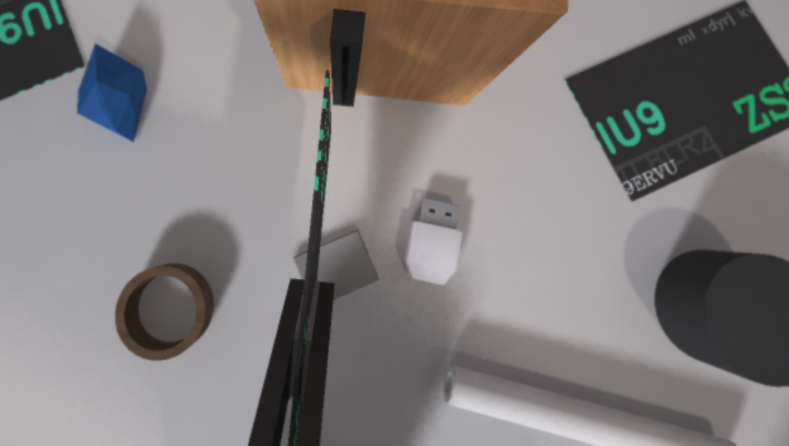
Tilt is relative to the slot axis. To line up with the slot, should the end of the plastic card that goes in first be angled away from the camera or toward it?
toward
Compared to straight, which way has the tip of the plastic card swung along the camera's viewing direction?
Away from the camera
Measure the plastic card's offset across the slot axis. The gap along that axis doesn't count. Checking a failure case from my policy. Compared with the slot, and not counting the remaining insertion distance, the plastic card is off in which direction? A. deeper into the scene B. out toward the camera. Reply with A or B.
B
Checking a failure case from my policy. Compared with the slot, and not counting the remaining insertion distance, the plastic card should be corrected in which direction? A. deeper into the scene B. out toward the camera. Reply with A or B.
A
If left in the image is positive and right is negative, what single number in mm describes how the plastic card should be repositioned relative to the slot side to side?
-3.7 mm
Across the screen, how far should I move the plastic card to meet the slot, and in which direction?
3.7 mm to the right
